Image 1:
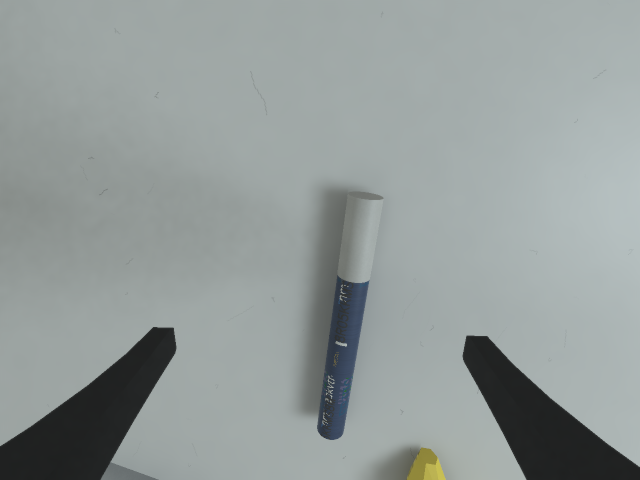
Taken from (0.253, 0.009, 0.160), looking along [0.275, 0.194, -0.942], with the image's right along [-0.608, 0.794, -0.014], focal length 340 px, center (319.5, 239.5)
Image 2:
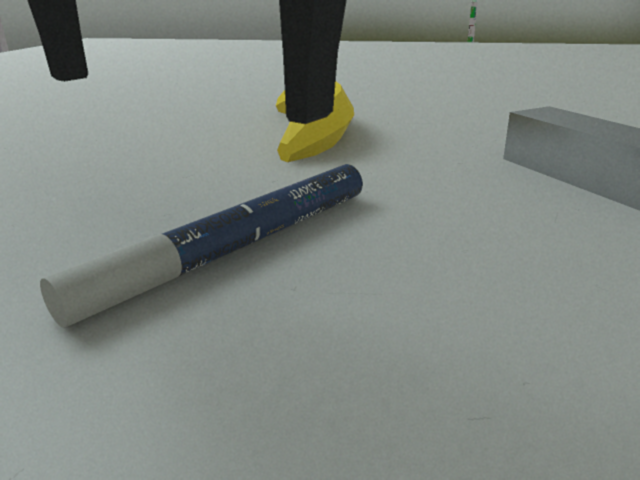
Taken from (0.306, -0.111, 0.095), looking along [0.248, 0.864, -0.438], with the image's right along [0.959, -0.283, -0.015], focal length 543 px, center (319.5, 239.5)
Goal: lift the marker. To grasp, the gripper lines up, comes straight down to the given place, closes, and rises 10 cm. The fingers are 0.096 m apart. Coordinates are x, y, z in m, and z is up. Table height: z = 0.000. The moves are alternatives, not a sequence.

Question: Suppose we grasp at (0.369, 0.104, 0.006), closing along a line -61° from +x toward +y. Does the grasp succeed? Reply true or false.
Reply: true

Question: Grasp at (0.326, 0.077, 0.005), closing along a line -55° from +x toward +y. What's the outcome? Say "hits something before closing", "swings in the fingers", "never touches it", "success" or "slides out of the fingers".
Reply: success

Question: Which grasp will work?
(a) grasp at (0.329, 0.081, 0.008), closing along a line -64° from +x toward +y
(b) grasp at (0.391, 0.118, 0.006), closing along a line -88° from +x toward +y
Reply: (a)

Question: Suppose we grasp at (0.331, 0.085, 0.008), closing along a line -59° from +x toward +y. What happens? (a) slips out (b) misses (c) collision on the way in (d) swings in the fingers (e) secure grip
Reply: e

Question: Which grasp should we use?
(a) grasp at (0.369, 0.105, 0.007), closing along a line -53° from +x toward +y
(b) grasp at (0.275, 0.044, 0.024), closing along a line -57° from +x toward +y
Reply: (a)

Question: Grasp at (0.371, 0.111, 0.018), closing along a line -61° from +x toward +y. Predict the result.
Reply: The fingers miss it, and close on air.

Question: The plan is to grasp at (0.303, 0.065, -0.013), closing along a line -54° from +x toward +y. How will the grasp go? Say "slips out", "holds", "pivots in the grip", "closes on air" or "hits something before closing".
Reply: hits something before closing
